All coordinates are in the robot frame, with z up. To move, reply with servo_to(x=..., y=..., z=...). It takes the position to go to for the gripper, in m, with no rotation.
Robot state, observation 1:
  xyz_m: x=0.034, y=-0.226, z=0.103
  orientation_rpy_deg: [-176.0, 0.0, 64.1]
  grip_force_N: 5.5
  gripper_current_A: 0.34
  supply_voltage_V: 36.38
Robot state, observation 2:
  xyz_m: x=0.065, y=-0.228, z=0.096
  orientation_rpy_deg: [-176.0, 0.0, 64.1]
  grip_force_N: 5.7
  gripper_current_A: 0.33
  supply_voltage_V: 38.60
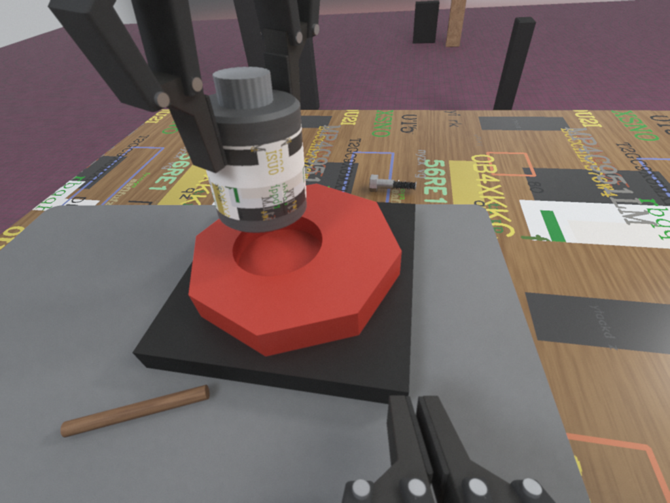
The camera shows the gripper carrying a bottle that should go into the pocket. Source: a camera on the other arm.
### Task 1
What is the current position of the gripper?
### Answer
x=0.065, y=-0.228, z=0.096
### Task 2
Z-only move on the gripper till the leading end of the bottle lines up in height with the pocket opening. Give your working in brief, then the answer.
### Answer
Now at x=0.065, y=-0.228, z=0.096
Move by x=0.000, y=0.000, z=-0.019
x: 0.065 + 0.000 = 0.065
y: -0.228 + 0.000 = -0.228
z: 0.096 - 0.019 = 0.077
Answer: servo_to(x=0.065, y=-0.228, z=0.077)
